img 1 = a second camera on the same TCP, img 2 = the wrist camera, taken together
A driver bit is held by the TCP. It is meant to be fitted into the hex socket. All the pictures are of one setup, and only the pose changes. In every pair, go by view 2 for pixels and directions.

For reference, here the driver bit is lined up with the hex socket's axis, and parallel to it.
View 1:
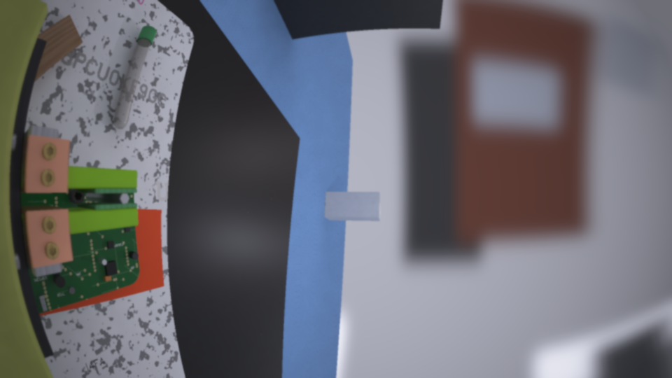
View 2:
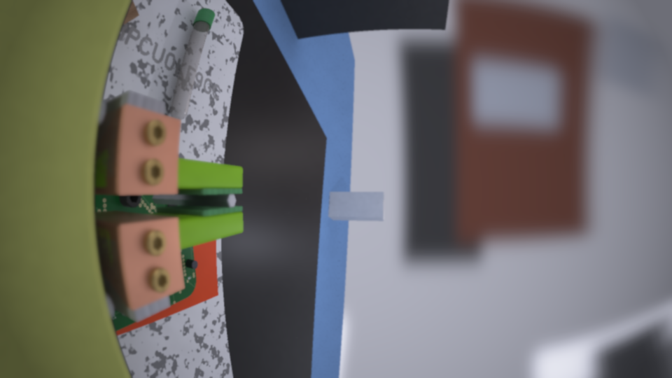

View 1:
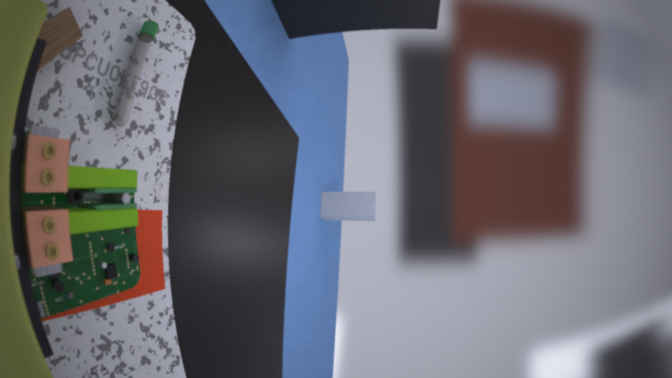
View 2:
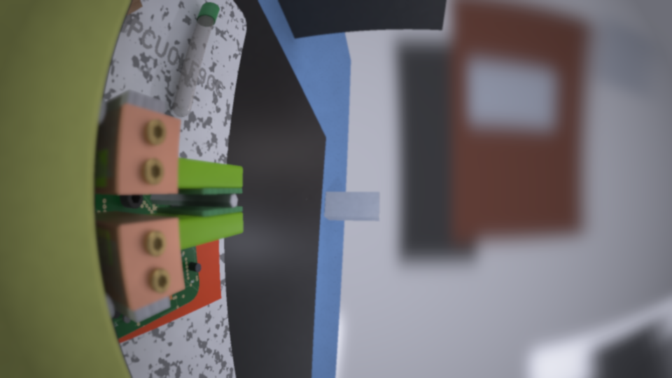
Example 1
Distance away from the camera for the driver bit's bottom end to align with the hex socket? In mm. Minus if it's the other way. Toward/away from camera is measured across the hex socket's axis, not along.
-1.7
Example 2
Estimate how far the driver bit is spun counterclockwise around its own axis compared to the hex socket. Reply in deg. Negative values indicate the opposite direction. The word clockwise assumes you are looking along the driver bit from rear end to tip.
+10
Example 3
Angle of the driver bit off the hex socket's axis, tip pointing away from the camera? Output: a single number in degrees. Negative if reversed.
-2
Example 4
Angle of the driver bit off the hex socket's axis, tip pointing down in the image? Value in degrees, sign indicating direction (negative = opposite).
0
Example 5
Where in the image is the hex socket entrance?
(135, 197)

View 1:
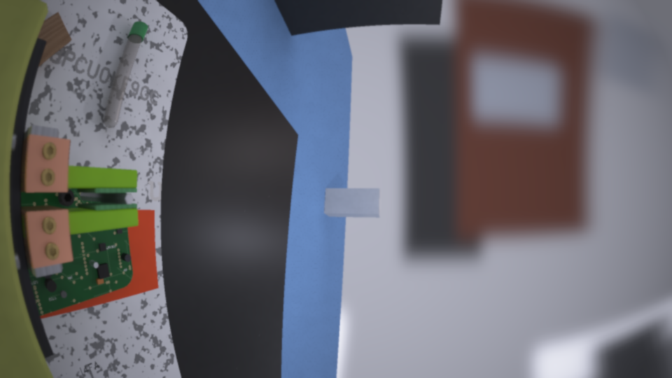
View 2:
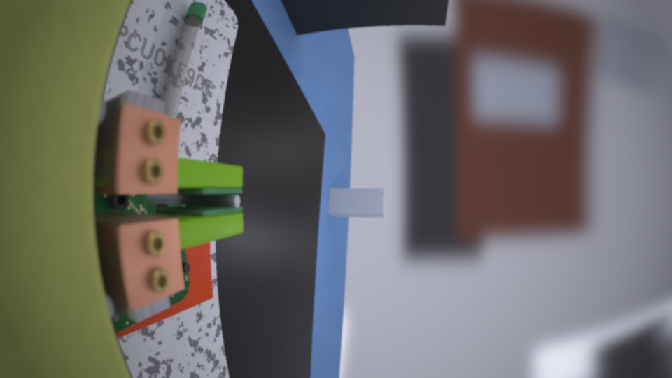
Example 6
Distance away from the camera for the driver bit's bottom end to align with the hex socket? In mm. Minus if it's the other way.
-2.7
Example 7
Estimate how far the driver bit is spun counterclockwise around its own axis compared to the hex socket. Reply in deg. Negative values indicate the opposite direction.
-1
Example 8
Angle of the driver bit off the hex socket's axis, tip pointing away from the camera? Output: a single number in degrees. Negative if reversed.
-9
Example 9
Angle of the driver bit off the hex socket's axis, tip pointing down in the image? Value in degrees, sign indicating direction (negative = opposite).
-1
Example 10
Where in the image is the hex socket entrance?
(121, 199)
